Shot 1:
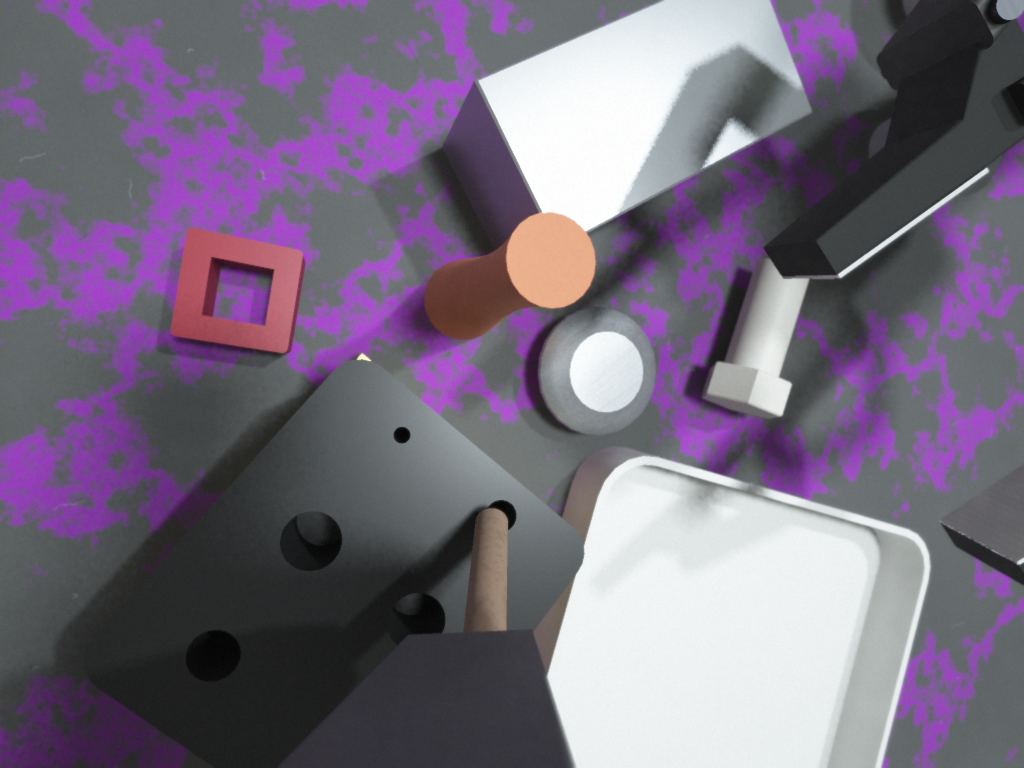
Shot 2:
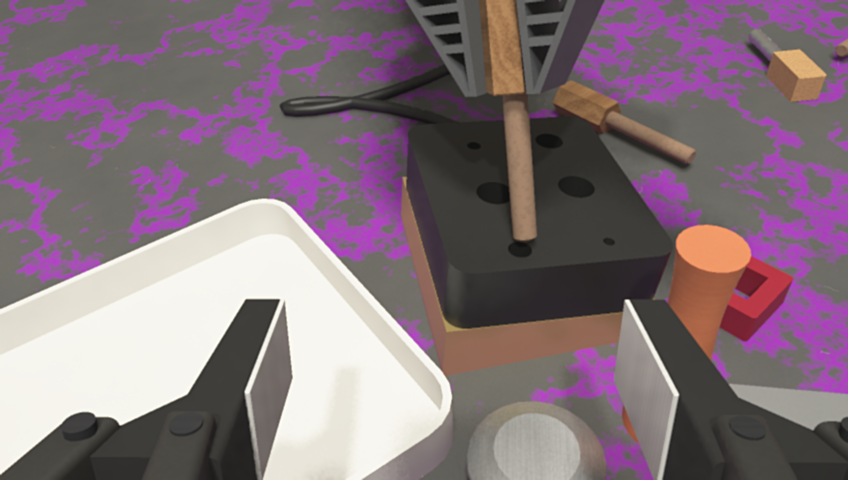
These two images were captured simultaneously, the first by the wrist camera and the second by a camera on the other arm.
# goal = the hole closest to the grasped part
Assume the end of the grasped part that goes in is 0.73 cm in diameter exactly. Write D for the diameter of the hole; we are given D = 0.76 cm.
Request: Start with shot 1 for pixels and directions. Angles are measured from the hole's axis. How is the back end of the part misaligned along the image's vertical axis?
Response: Tilted down
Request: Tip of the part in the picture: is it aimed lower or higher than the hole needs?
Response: higher
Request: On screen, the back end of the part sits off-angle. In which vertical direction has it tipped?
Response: Down
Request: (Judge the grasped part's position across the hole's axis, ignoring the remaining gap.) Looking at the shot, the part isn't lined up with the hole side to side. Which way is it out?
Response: Left
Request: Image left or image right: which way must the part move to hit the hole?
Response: Image right
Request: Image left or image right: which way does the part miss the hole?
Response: Image left
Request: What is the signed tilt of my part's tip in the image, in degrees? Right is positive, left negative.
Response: 11°
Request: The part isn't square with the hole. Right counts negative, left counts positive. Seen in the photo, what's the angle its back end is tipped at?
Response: 11°
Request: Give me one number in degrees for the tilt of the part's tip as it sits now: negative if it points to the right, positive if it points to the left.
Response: -11°
